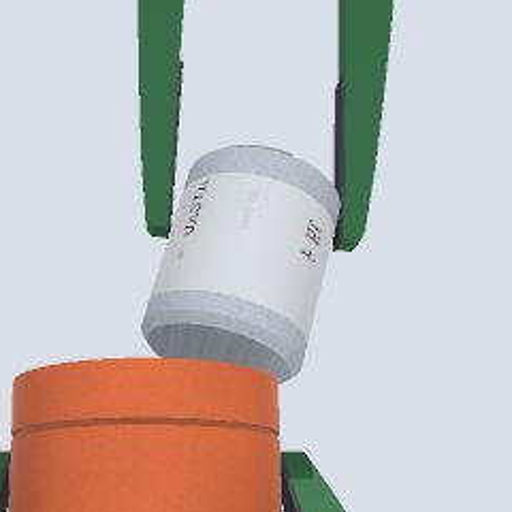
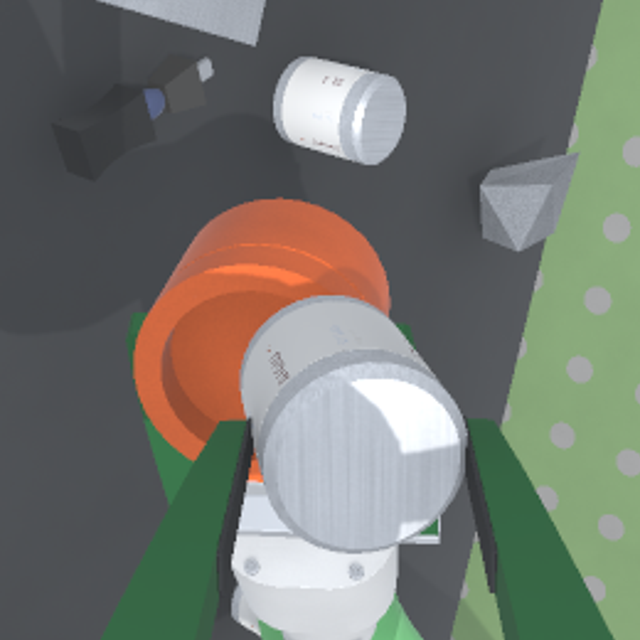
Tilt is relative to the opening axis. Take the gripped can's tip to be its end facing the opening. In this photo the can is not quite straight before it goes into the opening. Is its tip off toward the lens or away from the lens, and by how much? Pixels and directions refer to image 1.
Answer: Toward the lens, 9°
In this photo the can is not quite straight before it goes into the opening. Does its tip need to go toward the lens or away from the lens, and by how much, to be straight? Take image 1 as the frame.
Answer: Away from the lens, 9°
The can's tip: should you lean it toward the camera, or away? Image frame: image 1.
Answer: away
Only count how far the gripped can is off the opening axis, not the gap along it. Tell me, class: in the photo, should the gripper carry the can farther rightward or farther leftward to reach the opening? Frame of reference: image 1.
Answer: It should carry it farther leftward.
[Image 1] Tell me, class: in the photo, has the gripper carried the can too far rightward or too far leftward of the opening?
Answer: It has carried it too far rightward.
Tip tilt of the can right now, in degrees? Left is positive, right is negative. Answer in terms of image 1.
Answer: +16°
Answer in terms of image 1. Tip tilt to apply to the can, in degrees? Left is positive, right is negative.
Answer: -16°
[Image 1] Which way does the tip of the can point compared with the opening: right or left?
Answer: Left
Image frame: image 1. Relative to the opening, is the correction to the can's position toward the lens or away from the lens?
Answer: Toward the lens
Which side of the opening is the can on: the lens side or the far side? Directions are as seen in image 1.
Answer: the far side
